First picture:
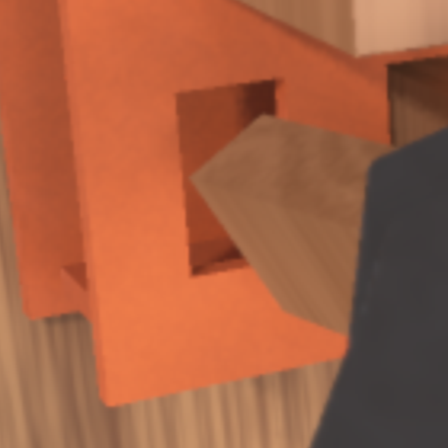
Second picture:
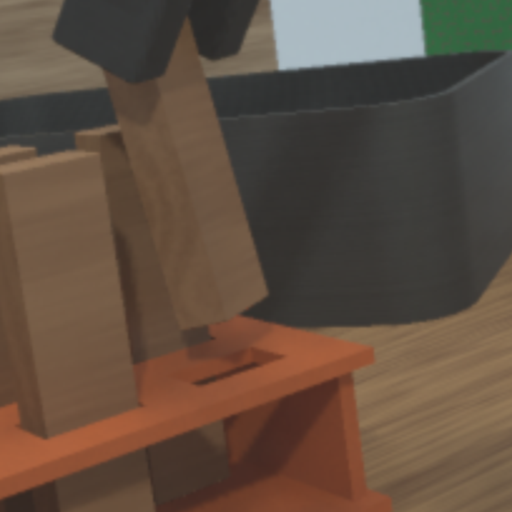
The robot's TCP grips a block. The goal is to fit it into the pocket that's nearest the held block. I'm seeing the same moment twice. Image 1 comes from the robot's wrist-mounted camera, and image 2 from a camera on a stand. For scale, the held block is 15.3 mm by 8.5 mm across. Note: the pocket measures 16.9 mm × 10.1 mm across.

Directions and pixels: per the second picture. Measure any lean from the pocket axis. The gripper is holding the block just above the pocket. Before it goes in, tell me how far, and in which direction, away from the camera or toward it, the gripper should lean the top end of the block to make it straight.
5 degrees, toward the camera

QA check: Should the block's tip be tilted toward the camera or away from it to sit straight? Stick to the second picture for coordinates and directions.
The tip should be tilted 5° away from the camera.

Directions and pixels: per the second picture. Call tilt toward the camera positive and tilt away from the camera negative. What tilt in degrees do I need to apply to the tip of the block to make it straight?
-5°

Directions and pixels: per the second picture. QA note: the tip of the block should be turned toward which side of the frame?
Left

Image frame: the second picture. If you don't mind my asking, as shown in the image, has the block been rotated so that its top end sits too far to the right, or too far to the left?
Its top end sits 8° too far to the left.

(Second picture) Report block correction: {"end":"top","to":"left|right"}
{"end":"top","to":"right"}

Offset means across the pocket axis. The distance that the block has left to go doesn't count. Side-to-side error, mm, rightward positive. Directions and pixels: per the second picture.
1.0 mm
